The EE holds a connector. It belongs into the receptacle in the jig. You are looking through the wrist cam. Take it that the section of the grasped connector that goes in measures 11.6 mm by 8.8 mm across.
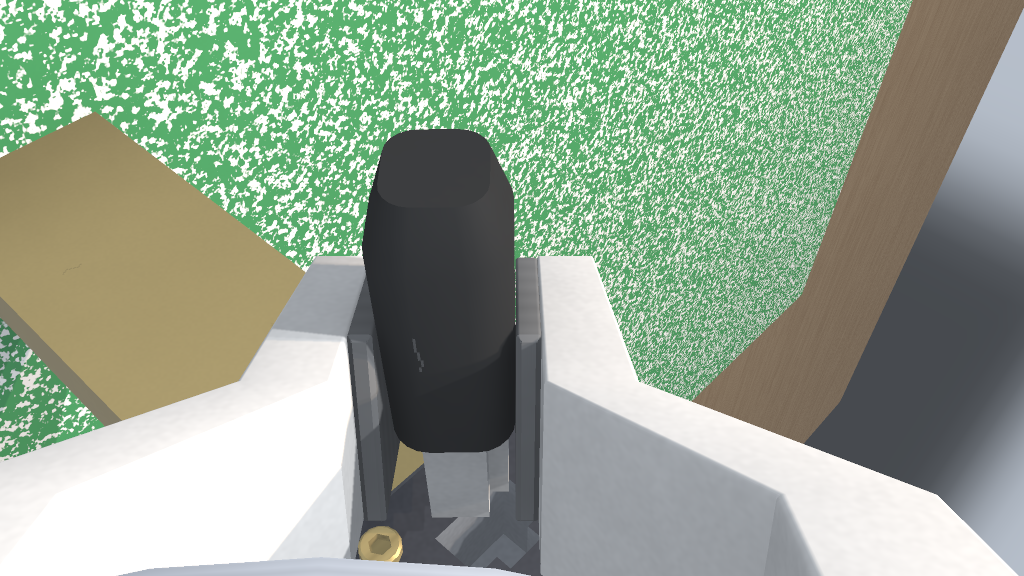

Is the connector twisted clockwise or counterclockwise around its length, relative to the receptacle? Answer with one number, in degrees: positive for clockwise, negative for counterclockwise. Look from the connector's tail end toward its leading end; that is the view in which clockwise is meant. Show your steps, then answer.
Across its leading end, its midline runs from (425, 474) to (499, 473)
Matched to the receptacle, that would run from (436, 452) to (489, 496)
So it's rolled about 42° counterclockwise
Final answer: -42
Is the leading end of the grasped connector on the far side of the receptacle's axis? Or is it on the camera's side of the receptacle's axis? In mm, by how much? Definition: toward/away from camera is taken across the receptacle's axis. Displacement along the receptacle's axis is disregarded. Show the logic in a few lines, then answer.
Leading end at (462, 474), receptacle at (491, 523)
Gap along the axis ≈ 6.2 mm
Pushed straight in, it lands at (464, 501)
Its miss has a component of 23.5 px away from the camera
Scale that way ≈ 7.27 px/mm
Offset = 23.5 / 7.27 = 3.2 mm
Final answer: Far side, 3.2 mm
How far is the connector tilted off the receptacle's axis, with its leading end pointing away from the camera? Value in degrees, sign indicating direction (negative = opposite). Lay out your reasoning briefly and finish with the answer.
If it were straight, the connector would be seen about 32° from end-on
It's seen about 31° from end-on
Its tail end leans 32 - 31 = 1° towards the camera, so its leading end points away from the camera
Final answer: 1
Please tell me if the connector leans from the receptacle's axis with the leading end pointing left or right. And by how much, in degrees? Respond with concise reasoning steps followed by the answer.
Leading end at (462, 474)
30 mm back along its center line: (447, 308)
If it were straight, that would be at (453, 303)
The difference has a component of 5.5 px left
At about 10.52 px/mm, that's 5.5 / 10.52 = 0.5 mm
Its tail end leans asin(0.5 / 30) = 1° that way, so its leading end points right
Final answer: Right, 1°
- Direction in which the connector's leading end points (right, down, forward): [0.01, 0.67, 0.74]
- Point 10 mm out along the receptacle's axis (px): (490, 479)
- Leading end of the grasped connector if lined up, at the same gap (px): (490, 496)
